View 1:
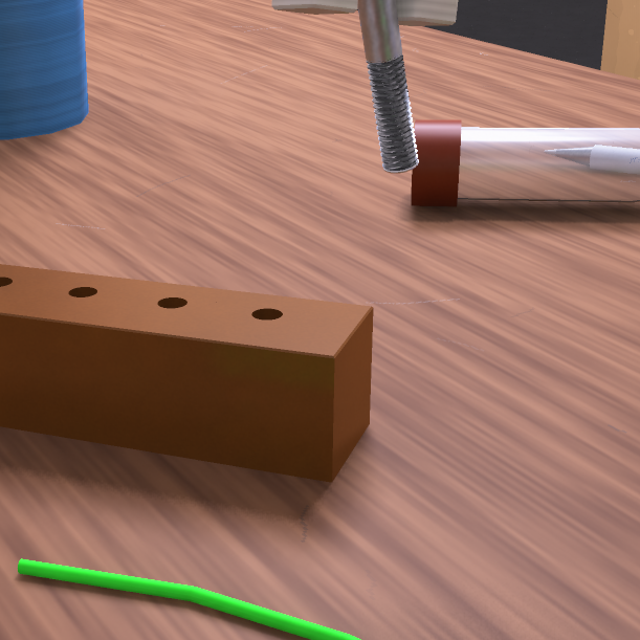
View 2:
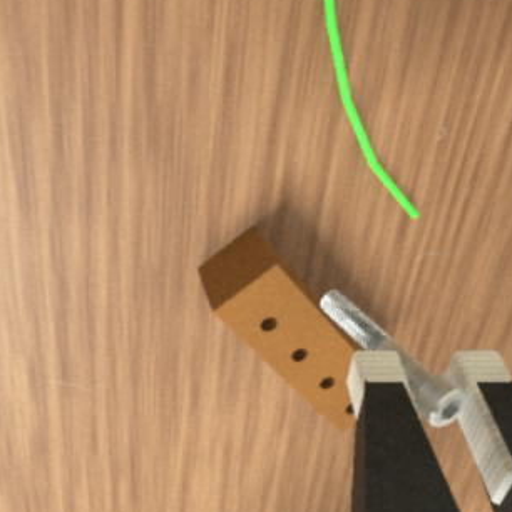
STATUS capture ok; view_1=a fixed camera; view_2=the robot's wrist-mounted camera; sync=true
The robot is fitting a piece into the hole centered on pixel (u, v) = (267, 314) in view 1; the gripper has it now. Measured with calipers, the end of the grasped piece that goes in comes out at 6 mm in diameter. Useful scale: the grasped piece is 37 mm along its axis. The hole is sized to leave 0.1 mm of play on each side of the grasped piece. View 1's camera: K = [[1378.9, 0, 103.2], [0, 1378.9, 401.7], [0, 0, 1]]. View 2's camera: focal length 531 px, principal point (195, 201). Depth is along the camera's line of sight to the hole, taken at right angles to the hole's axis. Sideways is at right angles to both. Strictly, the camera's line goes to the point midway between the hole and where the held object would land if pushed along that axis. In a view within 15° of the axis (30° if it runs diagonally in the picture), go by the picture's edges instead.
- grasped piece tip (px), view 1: (400, 166)
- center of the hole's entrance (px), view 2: (268, 324)

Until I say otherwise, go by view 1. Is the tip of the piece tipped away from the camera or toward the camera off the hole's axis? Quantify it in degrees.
away, 8 deg

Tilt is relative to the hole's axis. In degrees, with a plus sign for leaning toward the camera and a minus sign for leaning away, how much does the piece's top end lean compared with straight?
+8°
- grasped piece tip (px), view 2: (330, 299)
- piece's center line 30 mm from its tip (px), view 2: (421, 383)
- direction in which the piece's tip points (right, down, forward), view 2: [-0.41, -0.41, 0.82]

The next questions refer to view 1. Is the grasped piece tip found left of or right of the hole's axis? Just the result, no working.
right
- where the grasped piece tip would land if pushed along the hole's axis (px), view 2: (277, 222)
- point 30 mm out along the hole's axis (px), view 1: (266, 170)
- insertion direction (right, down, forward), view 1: [0.05, 0.90, 0.43]

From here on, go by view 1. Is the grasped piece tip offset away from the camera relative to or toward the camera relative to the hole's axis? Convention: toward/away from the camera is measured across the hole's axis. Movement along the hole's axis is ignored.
toward

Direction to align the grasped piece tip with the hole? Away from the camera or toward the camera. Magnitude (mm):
away, 33.1 mm

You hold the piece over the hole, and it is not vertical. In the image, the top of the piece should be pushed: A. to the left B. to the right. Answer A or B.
B
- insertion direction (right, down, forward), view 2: [-0.19, -0.44, 0.88]
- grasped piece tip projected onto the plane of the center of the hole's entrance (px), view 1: (392, 384)
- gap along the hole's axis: 40.1 mm
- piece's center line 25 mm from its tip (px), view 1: (379, 21)

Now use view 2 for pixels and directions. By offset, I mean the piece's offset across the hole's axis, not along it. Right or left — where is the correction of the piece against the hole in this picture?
Left

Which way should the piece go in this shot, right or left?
It should go left.
